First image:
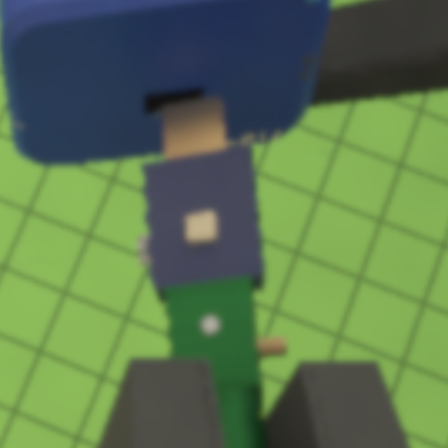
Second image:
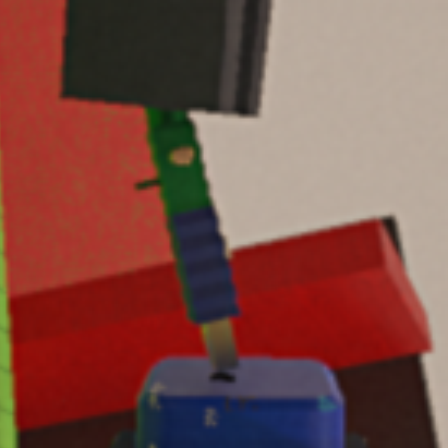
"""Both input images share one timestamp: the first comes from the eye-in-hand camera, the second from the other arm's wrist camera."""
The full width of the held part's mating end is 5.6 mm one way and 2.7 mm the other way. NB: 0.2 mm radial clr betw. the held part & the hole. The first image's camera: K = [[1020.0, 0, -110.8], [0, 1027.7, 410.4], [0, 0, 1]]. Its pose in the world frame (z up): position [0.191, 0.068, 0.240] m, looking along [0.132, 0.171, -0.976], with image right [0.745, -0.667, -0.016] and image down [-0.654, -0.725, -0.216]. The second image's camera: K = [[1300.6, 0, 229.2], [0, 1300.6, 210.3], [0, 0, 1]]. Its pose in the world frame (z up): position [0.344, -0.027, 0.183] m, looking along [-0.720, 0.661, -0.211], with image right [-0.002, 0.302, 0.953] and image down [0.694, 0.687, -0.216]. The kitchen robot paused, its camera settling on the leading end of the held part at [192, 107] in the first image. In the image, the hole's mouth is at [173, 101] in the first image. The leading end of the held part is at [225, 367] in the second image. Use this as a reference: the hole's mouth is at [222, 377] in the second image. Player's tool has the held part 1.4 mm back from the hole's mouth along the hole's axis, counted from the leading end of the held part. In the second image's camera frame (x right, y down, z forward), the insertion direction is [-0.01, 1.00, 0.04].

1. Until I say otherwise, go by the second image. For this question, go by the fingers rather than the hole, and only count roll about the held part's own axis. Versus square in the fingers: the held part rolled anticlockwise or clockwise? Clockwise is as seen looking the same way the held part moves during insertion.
anticlockwise

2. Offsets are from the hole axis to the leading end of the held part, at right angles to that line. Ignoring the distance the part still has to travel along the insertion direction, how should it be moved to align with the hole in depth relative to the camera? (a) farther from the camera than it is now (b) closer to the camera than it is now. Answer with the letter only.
a

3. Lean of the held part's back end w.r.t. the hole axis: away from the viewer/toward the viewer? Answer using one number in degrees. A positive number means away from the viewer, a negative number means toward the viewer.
+0.2

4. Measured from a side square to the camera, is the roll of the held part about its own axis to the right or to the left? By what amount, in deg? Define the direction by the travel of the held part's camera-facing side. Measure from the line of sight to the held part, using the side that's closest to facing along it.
Hard to tell from this view: probably between 4.0 deg left and 29.0 deg right. A closer look or another angle would help.

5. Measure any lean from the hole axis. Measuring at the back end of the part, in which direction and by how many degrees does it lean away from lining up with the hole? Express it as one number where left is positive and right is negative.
+13.9°

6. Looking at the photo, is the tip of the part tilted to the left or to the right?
To the right.
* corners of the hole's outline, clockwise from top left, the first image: [143, 94], [205, 86], [203, 108], [143, 115]
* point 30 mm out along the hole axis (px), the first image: [205, 362]
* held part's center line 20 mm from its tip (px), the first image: [209, 299]
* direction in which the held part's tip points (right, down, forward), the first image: [-0.02, -0.98, 0.22]
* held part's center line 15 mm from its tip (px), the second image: [196, 244]
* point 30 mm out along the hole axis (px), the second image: [226, 125]
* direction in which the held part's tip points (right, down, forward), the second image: [0.23, 0.97, 0.03]
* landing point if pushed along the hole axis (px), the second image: [225, 379]
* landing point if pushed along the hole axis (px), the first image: [190, 96]
